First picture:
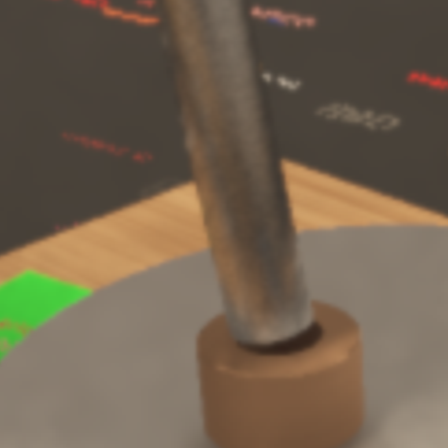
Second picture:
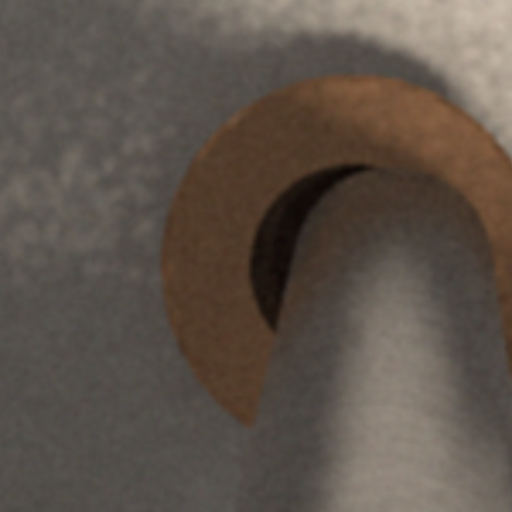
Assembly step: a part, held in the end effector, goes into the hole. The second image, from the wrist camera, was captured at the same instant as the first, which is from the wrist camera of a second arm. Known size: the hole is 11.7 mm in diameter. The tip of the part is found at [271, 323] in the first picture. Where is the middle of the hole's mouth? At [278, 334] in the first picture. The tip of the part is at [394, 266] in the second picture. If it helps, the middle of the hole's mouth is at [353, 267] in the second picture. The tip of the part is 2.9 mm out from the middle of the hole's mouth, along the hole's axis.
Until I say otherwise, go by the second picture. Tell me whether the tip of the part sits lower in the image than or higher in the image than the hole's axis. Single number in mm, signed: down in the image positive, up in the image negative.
-0.2

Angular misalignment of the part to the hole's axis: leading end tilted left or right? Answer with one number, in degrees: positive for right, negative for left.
0.1

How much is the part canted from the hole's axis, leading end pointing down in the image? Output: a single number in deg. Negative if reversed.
-8.3

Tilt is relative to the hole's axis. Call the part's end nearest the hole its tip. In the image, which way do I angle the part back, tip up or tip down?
Tip down

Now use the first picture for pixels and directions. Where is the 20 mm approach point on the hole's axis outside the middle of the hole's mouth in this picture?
[269, 195]

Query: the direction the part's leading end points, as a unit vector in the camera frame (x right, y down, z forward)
[0.13, 0.90, 0.43]

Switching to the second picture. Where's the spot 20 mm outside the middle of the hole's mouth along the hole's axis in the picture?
[344, 279]

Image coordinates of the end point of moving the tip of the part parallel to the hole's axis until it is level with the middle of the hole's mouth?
[394, 264]

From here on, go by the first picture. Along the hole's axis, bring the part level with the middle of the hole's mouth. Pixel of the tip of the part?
[273, 342]

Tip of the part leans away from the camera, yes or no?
No

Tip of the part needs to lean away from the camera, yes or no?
Yes
